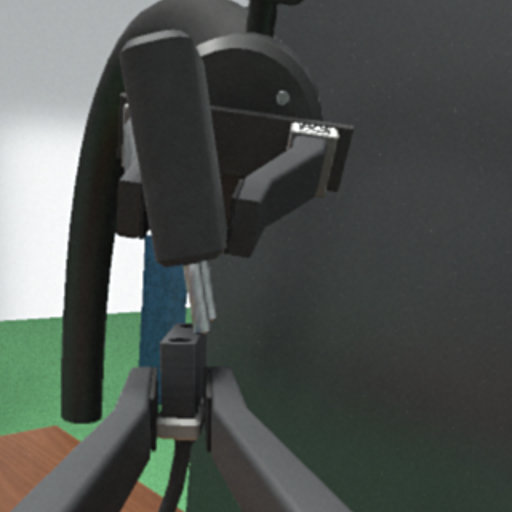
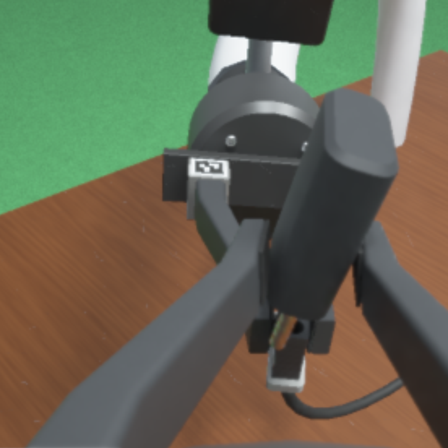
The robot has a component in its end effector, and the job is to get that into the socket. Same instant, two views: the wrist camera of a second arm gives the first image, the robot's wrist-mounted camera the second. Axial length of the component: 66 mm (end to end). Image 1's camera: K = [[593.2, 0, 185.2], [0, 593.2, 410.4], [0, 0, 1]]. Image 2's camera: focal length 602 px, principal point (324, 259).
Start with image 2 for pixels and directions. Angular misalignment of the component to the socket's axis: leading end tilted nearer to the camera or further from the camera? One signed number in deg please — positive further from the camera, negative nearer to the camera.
-1
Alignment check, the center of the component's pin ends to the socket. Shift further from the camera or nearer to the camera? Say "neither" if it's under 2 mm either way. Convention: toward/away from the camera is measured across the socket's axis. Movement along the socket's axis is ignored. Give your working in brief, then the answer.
Image 2: leading end at (278, 319), socket at (295, 303)
Image 1: leading end at (206, 326), socket at (185, 332)
Let g be the gap along the axis, d the offset away from image 2's camera, and s the offset to the right in image 2
s ≈ -4.1 mm
In image 2 it looks -5.4 mm out along the axis: 0.71 g + 0.7 d + 0.01 s = -5.4
In image 1 it looks 1.8 mm out along the axis: 0.98 g - 0.19 d + 0.04 s = 1.8
Solving: g = 0.4 mm, d = -8.1 mm
So: further
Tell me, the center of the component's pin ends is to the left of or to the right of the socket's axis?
left
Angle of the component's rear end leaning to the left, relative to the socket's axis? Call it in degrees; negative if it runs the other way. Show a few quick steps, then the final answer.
Leading end at (278, 319)
50 mm back along its center line: (338, 179)
If it were straight, that would be at (302, 172)
The difference has a component of 36.9 px to the right
At about 4.26 px/mm, that's 36.9 / 4.26 = 8.7 mm
Its rear end leans asin(8.7 / 50) = 10° that way, so its leading end points to the left
So: -10
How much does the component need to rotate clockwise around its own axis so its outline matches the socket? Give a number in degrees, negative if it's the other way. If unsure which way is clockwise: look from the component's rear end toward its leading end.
0
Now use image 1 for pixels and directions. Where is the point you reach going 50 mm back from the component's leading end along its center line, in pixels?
(174, 124)
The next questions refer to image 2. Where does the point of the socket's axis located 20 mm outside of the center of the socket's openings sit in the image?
(304, 252)
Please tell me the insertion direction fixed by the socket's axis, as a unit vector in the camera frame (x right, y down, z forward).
[-0.16, 0.75, 0.64]
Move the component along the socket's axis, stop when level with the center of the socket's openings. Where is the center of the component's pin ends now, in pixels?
(278, 320)
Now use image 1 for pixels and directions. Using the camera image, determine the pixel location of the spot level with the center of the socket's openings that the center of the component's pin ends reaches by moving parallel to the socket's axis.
(206, 327)
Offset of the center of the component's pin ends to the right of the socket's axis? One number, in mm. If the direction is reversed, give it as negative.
5.6
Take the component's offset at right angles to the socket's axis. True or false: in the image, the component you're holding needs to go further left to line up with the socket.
True
